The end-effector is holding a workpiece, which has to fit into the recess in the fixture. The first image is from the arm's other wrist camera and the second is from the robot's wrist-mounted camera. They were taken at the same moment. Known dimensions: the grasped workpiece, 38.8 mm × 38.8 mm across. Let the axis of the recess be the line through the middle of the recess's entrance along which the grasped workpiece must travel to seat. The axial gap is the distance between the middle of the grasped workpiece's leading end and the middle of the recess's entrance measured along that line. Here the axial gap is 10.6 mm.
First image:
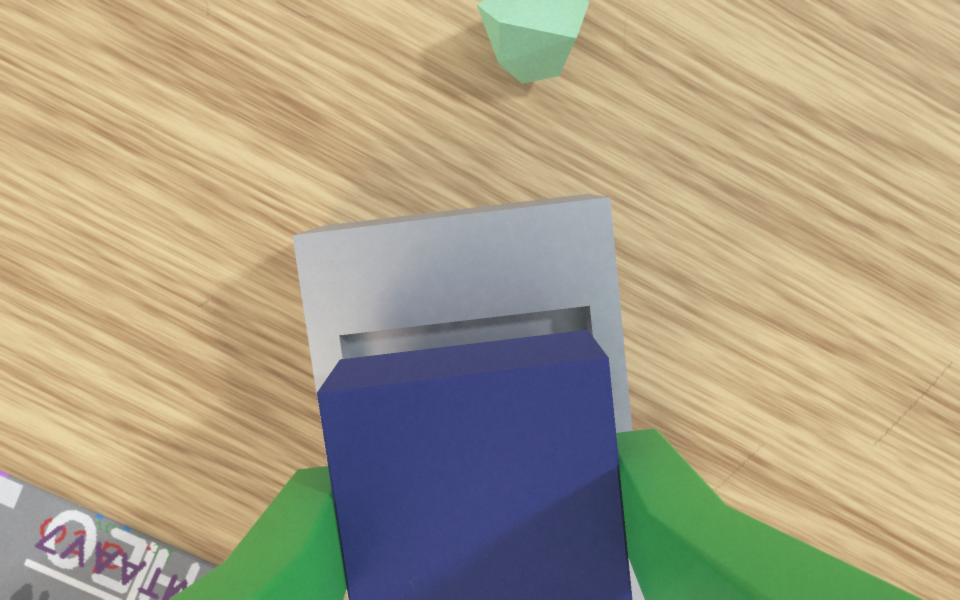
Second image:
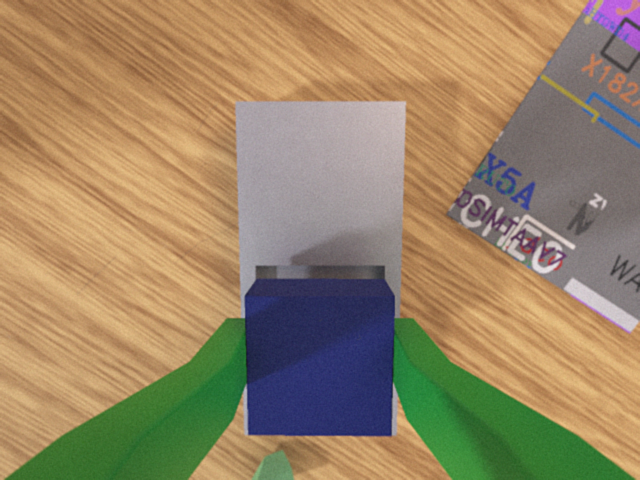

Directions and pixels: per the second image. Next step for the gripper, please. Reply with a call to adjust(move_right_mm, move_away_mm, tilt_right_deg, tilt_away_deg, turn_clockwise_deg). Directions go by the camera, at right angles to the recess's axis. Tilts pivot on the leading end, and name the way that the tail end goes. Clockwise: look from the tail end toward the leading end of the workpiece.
adjust(-0.1, 0.0, 1, 0, 0)
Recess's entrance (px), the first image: (479, 441)
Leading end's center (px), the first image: (478, 462)
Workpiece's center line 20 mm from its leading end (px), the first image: (480, 513)
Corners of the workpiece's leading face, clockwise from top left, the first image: (340, 358), (587, 329), (611, 561), (374, 589)
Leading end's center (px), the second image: (320, 339)
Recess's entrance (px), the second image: (320, 327)
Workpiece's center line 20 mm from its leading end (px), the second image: (319, 367)
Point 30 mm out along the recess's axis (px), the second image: (320, 366)
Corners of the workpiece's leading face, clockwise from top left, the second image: (256, 278), (384, 278), (382, 398), (259, 398)
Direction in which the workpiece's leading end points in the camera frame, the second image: [0.01, -0.14, 0.99]
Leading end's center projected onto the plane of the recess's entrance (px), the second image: (320, 327)
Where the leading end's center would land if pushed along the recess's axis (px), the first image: (478, 441)

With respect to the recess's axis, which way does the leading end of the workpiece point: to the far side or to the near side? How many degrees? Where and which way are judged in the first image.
0°

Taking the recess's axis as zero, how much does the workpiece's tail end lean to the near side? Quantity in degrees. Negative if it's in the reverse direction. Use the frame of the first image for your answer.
0
